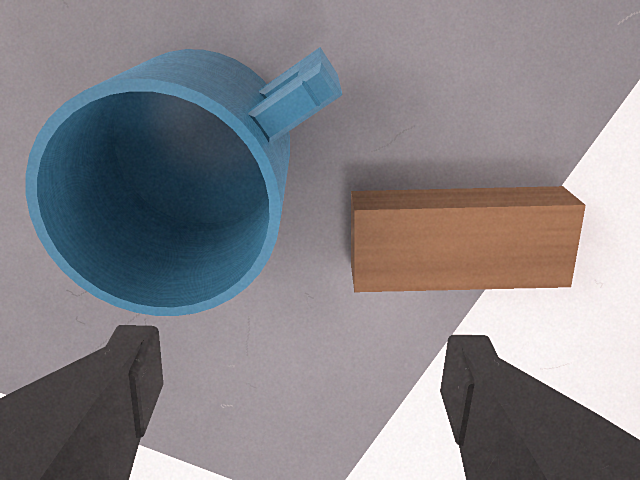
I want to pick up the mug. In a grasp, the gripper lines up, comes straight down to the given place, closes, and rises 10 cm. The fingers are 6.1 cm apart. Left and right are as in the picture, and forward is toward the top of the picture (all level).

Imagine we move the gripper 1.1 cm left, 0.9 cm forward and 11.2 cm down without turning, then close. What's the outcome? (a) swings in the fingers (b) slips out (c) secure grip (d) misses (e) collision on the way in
c

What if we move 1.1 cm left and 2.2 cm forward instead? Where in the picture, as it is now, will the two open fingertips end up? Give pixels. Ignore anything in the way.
[94, 265] and [398, 274]

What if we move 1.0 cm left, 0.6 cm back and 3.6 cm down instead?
[161, 296] and [381, 303]

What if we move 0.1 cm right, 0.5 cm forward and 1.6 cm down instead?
[179, 300] and [435, 308]

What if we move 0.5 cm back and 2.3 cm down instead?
[186, 319] and [423, 326]
